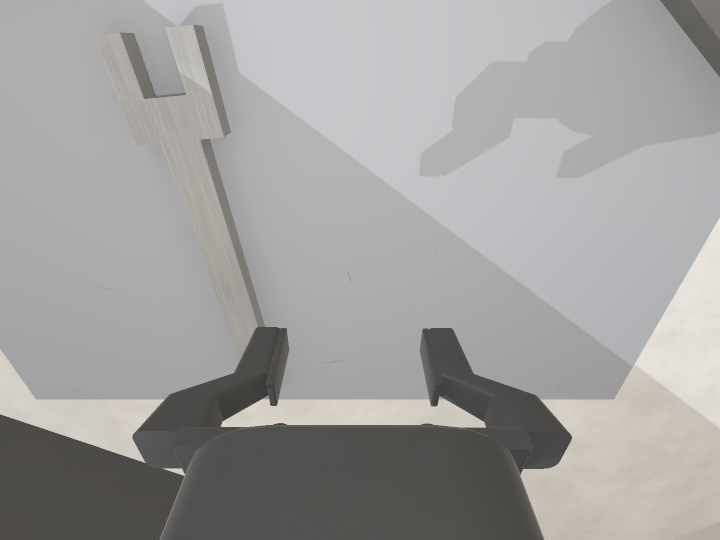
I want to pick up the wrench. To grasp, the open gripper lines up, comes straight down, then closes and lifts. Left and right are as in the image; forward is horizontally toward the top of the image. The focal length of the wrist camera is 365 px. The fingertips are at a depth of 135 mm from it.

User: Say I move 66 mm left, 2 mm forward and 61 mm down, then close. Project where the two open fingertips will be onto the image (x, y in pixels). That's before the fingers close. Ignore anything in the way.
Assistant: [176, 251] and [273, 252]

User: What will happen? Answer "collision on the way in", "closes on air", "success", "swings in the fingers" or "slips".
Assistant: success
